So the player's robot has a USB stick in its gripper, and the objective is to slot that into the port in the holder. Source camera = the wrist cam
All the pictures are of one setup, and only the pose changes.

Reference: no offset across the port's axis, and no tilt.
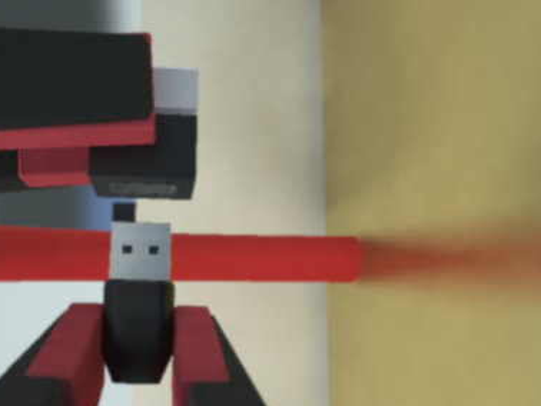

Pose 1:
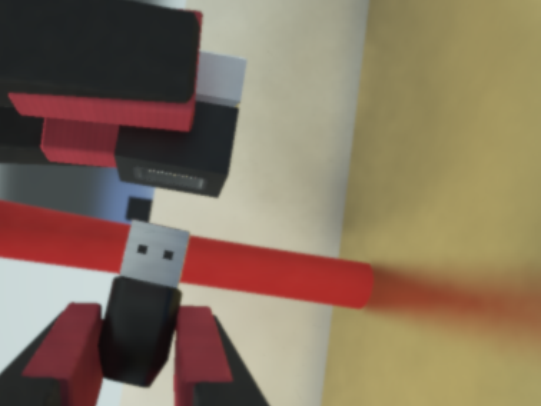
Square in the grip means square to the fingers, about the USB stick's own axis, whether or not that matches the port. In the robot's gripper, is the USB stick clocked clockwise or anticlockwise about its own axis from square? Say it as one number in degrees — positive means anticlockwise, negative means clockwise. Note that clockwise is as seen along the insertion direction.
0.1

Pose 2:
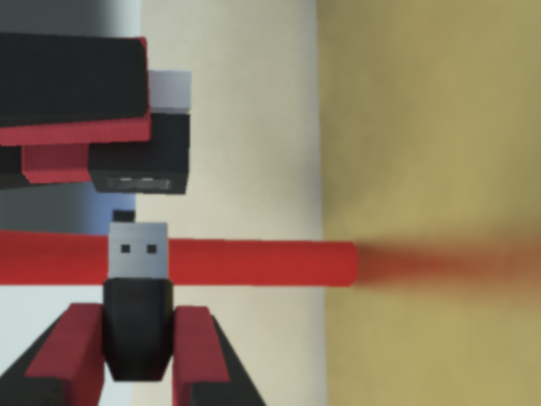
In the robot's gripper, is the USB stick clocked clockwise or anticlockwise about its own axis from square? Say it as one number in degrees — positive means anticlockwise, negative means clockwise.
-2.6
